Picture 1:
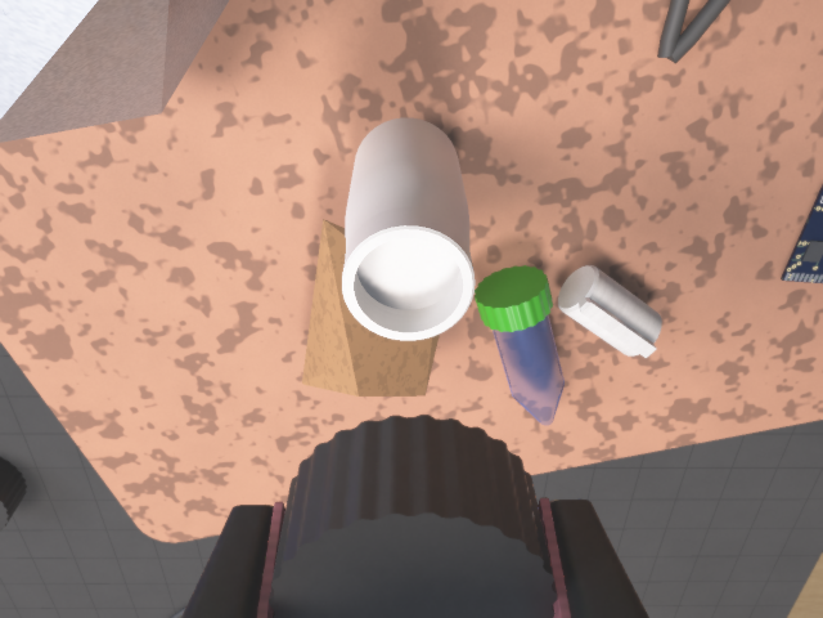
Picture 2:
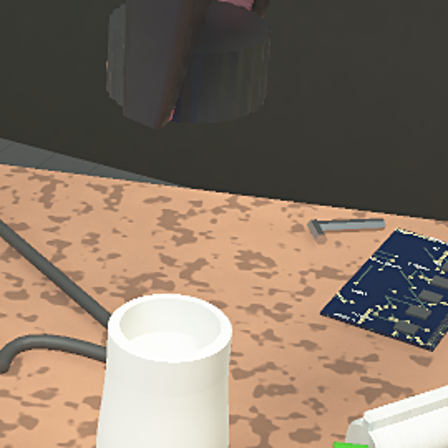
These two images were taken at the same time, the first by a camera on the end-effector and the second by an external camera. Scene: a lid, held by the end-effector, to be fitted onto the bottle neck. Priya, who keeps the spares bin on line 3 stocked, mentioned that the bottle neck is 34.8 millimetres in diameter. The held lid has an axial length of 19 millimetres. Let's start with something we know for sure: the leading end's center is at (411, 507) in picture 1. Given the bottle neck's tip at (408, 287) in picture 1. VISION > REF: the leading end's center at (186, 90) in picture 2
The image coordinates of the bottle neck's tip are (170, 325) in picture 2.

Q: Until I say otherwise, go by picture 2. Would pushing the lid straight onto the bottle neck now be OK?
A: Yes. It's lined up and straight, so push it straight on.
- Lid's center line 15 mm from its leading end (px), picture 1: (413, 587)
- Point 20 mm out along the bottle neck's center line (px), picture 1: (409, 331)
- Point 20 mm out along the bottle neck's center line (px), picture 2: (174, 263)
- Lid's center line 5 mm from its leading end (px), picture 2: (187, 72)
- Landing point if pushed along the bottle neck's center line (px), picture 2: (170, 325)
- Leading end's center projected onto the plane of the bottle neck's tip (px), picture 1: (408, 287)
